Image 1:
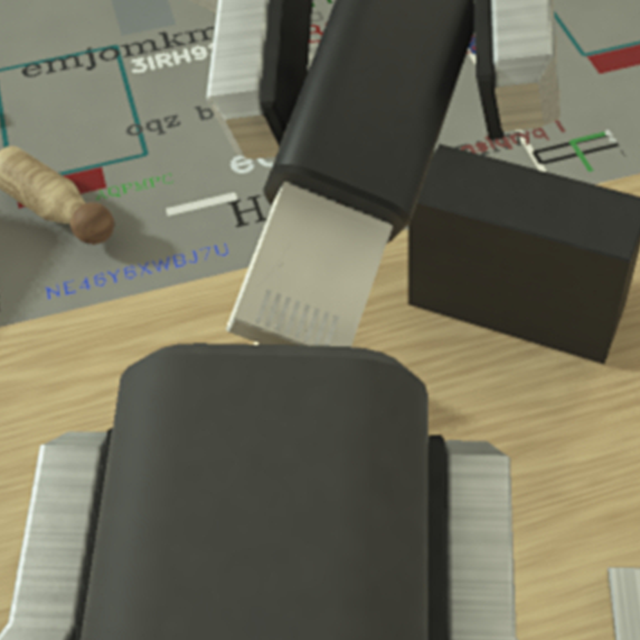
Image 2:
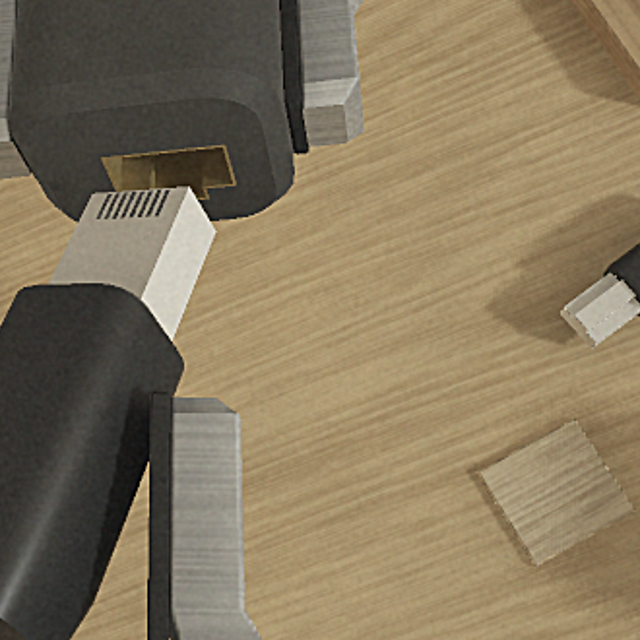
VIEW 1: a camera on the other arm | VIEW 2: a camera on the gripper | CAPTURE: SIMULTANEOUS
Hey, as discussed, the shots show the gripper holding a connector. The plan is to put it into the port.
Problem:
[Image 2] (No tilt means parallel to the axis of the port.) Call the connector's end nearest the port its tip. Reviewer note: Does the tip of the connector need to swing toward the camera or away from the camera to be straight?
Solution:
The tip needs to swing 8° toward the camera.
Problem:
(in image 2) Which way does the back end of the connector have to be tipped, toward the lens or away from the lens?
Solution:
Away from the lens
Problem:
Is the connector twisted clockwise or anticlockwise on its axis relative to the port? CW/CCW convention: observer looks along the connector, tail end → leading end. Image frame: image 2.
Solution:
Anticlockwise
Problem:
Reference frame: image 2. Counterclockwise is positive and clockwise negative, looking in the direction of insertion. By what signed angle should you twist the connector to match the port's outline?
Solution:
-17°
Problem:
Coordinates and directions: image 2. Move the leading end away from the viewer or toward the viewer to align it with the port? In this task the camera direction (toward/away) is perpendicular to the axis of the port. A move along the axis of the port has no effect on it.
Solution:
Away
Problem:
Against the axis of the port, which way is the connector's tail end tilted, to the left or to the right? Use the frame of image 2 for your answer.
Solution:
Left
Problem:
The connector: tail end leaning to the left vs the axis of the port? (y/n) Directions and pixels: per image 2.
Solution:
Yes
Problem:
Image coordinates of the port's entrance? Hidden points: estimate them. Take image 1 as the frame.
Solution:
[268, 399]
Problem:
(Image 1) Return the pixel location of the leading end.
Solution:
[284, 346]
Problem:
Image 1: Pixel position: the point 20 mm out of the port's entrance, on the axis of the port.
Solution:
[281, 225]
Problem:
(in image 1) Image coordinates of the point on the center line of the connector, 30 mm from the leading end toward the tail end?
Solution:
[378, 85]
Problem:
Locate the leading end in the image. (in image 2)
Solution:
[154, 210]
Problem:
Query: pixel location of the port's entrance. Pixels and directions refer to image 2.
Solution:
[169, 171]
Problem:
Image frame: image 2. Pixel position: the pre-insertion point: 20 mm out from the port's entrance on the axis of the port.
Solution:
[168, 347]
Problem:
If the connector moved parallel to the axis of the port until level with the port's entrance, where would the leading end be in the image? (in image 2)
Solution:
[155, 167]
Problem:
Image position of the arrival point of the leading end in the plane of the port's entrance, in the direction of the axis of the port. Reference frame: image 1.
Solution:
[280, 395]
